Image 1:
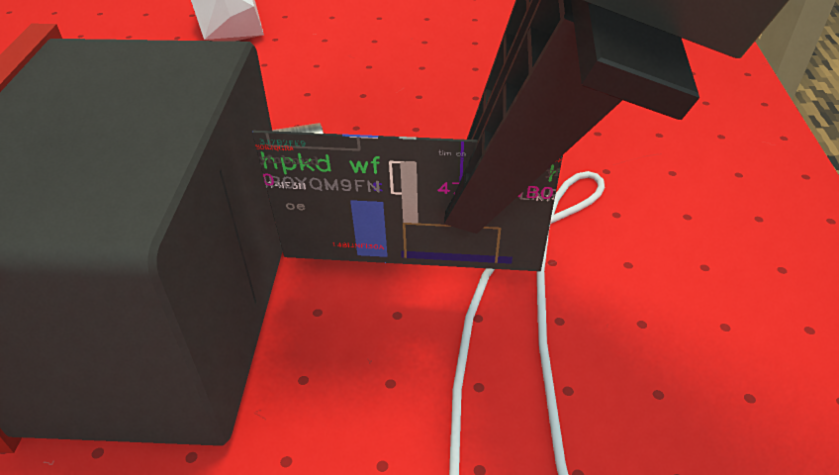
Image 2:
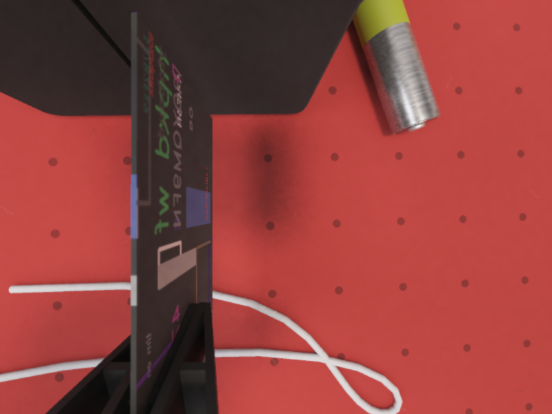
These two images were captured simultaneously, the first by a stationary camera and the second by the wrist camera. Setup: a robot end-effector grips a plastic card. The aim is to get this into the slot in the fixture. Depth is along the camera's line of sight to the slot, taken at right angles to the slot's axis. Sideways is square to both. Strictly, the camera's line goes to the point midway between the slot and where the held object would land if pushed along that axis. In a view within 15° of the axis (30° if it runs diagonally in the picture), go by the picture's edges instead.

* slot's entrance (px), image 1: (239, 243)
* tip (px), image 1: (269, 199)
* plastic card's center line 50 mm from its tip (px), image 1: (431, 207)
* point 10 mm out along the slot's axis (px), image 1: (273, 244)
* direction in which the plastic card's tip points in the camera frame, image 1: [-1.00, -0.05, 0.07]
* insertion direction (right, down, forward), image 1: [-1.00, -0.03, 0.04]
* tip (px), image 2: (187, 84)
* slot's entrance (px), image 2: (132, 66)
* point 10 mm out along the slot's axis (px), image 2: (133, 105)
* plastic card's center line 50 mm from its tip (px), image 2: (186, 287)
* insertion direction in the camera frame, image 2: [-0.03, -1.00, 0.00]
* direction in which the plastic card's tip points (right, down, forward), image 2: [0.00, -1.00, 0.00]
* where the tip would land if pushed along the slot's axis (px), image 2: (186, 58)
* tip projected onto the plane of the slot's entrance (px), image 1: (248, 199)

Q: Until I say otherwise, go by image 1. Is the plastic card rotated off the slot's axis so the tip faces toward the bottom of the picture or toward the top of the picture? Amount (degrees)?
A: up, 1°

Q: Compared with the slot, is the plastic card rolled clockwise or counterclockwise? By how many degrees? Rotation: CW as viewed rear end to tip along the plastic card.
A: counterclockwise, 5°

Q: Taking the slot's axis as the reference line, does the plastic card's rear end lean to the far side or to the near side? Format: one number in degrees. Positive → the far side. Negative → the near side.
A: -1

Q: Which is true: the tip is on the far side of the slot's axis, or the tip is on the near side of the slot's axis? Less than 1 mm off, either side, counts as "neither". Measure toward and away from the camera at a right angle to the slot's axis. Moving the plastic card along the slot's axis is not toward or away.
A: far side

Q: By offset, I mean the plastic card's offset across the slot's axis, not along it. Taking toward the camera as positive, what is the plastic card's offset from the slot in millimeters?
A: -7.8 mm
